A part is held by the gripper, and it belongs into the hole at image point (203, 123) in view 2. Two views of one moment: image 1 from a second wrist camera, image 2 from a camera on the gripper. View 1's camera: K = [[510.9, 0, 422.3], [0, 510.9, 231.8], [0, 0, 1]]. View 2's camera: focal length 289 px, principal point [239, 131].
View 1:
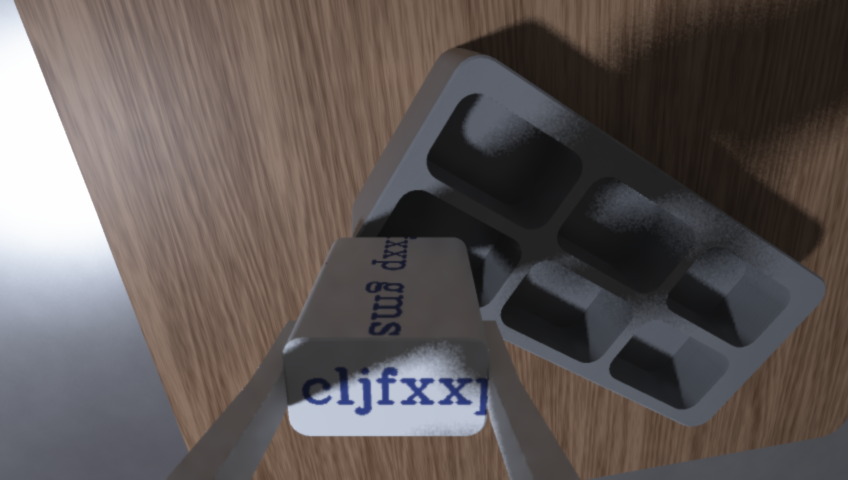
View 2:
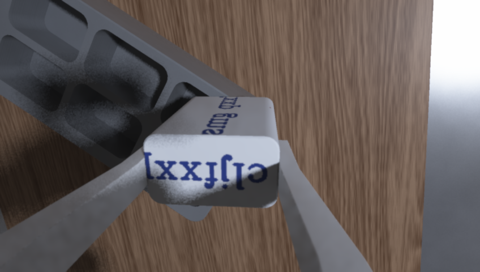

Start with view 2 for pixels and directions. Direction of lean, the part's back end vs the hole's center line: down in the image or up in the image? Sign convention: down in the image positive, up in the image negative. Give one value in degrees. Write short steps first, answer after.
Leading end at [231, 120]
50 mm back along its center line: [219, 150]
If it were straight, that would be at [207, 144]
The difference has a component of 5.6 px down in the image
At about 2.05 px/mm, that's 5.6 / 2.05 = 2.7 mm
Its back end leans asin(2.7 / 50) = 3° that way, so its leading end points up in the image
So: 3

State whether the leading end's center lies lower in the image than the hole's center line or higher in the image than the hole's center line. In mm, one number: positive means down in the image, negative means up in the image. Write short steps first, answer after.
Leading end at [231, 120], hole at [203, 123]
Gap along the axis ≈ 7.1 mm
Pushed straight in, it lands at [233, 118]
Its miss has a component of 6.6 px up in the image
Scale that way ≈ 1.48 px/mm
Offset = 6.6 / 1.48 = 4.5 mm
So: -4.5

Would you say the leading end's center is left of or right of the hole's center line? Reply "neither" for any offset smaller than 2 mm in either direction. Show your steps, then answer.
Leading end at [231, 120], hole at [203, 123]
Gap along the axis ≈ 7.1 mm
Pushed straight in, it lands at [233, 118]
Its miss has a component of 30.2 px right
Scale that way ≈ 1.47 px/mm
Offset = 30.2 / 1.47 = 20.5 mm
So: Right

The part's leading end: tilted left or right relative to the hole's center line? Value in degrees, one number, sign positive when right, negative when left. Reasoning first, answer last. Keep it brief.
Leading end at [231, 120]
50 mm back along its center line: [219, 150]
If it were straight, that would be at [207, 144]
The difference has a component of 12.0 px right
At about 2.08 px/mm, that's 12.0 / 2.08 = 5.8 mm
Its back end leans asin(5.8 / 50) = 7° that way, so its leading end points left
So: -7

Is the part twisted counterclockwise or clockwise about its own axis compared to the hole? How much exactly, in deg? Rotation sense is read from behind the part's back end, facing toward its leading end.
31° counterclockwise
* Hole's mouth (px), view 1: [448, 252]
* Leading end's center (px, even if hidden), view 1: [399, 272]
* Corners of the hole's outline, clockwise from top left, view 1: [410, 182], [529, 247], [482, 314], [364, 257]
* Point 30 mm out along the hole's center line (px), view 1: [462, 288]
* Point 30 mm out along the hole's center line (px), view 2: [187, 135]
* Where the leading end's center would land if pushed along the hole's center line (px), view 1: [398, 264]

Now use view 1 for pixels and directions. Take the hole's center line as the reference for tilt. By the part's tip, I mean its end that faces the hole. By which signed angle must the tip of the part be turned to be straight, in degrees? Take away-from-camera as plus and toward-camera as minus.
-5°

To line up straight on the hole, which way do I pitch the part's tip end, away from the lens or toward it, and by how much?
Toward the lens, 5°
